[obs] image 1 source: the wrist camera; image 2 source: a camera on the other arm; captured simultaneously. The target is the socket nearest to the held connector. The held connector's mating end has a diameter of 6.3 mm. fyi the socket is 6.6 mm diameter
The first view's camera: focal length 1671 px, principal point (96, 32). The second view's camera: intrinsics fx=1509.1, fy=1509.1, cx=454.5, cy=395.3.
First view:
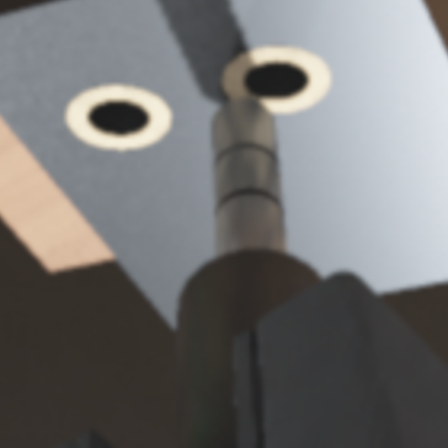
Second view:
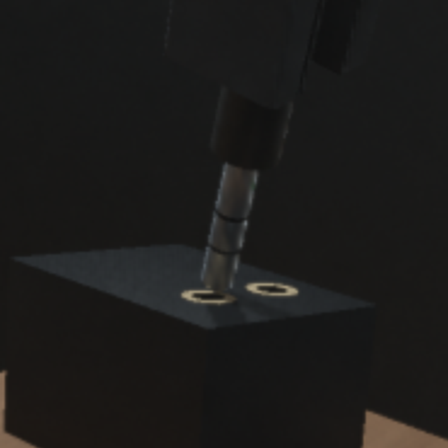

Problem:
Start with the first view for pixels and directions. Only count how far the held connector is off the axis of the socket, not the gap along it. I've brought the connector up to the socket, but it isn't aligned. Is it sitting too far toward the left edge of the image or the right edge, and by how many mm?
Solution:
The left edge, 3.3 mm
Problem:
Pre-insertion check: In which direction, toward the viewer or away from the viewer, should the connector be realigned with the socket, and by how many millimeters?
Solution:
Toward the viewer, 4.6 mm
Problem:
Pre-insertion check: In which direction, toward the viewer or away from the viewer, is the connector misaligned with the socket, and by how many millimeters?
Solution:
Away from the viewer, 4.6 mm
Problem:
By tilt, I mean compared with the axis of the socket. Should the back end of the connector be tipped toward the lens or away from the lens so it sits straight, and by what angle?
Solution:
Away from the lens, 22°
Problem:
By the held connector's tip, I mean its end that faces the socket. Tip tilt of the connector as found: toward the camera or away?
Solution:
As found, the tip is tilted 22° away from the camera.
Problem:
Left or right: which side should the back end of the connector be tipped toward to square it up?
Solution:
Left
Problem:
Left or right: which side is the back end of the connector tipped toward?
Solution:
Right
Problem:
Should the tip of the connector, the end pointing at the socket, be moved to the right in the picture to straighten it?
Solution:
Yes
